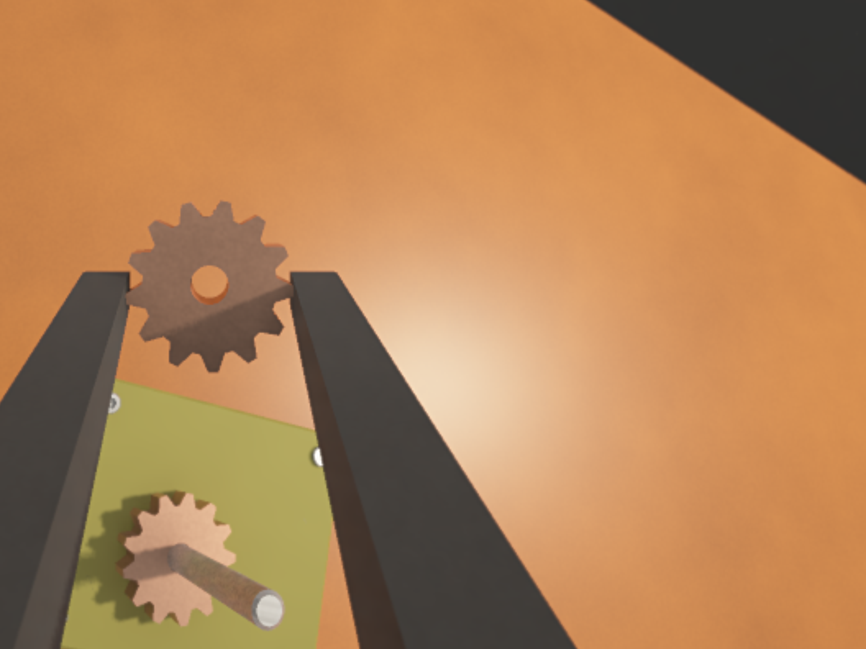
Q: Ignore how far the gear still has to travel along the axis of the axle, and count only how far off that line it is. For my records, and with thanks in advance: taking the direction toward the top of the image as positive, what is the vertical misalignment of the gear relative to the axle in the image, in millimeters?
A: +46 mm
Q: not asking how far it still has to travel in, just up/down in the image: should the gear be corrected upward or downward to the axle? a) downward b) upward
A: a
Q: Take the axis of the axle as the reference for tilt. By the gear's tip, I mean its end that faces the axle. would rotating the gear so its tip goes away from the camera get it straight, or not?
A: no
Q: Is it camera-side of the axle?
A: Yes.
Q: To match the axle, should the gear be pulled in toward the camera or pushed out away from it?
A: Pushed out
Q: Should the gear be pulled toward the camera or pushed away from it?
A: pushed
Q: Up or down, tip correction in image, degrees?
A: Down 15°
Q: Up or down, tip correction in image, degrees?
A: Down 15°
